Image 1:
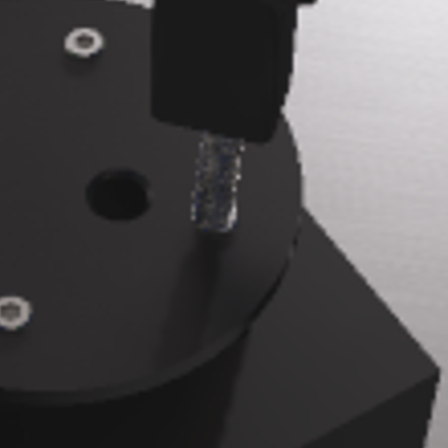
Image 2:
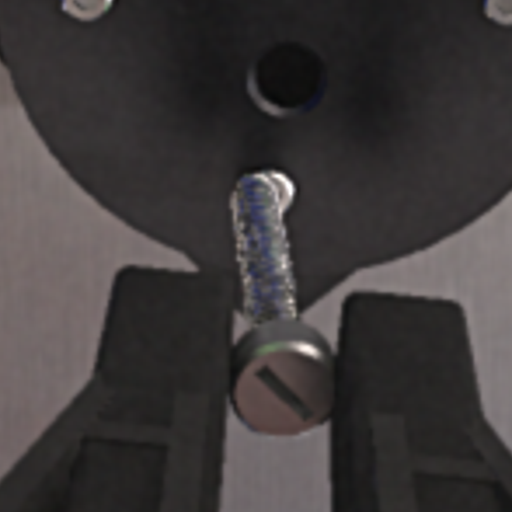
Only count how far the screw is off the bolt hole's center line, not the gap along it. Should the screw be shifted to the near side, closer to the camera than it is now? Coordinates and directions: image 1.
No

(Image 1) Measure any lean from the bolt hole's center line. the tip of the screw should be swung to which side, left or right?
right

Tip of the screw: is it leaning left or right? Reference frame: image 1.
Left.

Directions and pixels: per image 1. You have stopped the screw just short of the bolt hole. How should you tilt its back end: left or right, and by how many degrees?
Left, 3°

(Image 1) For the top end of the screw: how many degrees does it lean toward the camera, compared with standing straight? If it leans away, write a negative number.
-5°

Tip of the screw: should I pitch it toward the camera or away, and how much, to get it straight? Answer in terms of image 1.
Away, 5°

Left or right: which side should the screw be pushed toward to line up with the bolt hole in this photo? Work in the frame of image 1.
left

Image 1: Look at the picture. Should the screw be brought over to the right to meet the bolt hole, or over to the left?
left

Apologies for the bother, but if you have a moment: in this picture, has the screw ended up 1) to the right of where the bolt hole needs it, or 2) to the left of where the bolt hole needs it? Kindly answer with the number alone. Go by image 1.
1
